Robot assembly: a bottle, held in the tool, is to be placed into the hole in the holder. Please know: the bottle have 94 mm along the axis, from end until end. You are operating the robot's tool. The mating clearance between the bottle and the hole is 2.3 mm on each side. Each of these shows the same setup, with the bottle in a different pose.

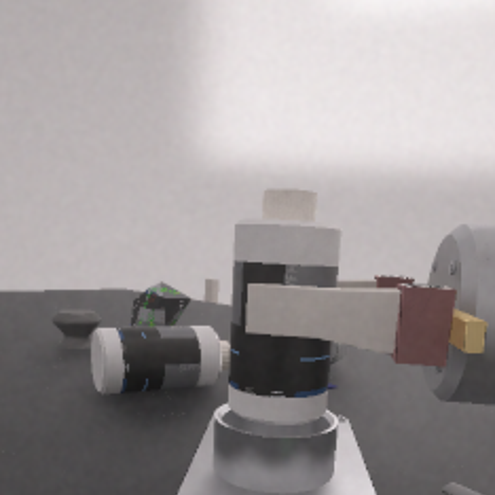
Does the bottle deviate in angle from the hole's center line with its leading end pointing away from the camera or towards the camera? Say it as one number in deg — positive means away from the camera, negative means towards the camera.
0

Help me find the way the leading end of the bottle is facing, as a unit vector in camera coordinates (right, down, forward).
[-0.05, 0.97, 0.24]

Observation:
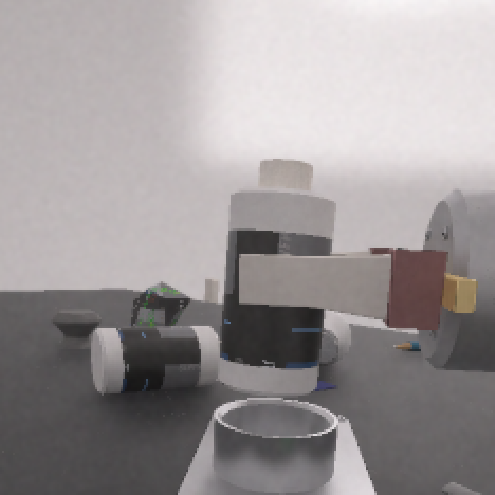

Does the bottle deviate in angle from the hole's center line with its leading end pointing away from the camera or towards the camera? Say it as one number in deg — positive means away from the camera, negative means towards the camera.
-2

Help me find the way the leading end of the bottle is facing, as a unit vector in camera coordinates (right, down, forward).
[-0.08, 0.98, 0.20]
